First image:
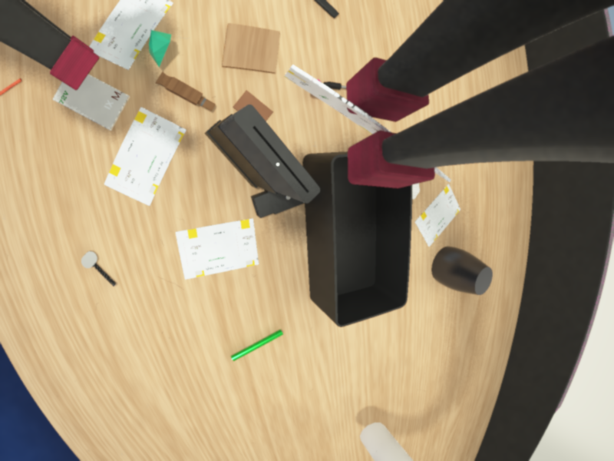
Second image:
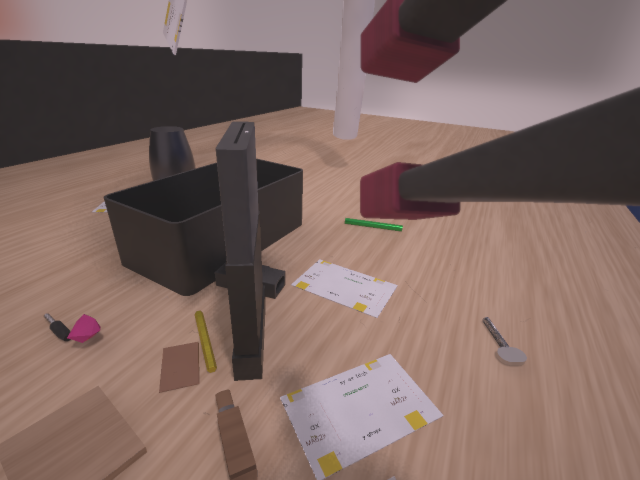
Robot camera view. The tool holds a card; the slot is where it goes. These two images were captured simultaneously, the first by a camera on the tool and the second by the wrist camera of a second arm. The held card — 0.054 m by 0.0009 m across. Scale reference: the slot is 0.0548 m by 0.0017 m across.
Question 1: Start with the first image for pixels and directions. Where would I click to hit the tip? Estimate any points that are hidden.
(329, 104)
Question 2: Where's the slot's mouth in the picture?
(281, 160)
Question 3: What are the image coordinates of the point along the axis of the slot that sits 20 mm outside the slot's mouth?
(293, 161)
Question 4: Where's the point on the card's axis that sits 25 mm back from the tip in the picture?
(338, 108)
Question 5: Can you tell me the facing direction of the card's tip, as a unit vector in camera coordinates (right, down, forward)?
[-0.11, -0.44, 0.89]
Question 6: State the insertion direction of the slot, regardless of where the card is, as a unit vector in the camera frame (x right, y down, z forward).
[-0.41, -0.23, 0.88]
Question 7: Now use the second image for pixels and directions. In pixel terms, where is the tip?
(168, 42)
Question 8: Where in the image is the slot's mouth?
(240, 132)
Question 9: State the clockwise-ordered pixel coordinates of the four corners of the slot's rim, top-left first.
(242, 123), (245, 123), (237, 143), (233, 143)
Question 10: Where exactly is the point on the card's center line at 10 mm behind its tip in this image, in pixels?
(173, 18)
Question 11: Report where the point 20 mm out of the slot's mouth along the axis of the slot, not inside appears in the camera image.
(237, 93)
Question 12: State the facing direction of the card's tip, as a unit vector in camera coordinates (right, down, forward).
[-0.40, 0.81, 0.43]
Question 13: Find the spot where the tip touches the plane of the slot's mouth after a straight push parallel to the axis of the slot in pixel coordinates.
(181, 137)
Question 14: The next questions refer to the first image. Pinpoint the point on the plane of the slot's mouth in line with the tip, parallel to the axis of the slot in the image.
(298, 112)
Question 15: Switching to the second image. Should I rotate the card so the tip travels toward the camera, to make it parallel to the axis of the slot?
yes
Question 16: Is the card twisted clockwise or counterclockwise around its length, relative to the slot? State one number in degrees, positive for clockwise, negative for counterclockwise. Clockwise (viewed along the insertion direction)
-20
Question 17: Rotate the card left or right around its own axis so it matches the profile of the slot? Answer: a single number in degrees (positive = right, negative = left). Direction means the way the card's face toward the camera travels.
-20
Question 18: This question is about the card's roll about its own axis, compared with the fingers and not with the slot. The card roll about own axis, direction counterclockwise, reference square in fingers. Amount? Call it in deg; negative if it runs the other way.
-30
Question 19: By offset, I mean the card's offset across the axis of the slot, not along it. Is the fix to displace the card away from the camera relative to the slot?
Yes
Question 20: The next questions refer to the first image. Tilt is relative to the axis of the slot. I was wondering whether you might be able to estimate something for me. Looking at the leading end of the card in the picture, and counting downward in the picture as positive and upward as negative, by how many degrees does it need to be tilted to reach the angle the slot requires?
+9°
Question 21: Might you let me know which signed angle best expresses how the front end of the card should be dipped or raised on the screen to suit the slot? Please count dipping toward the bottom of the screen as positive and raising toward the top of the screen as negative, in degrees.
+9°
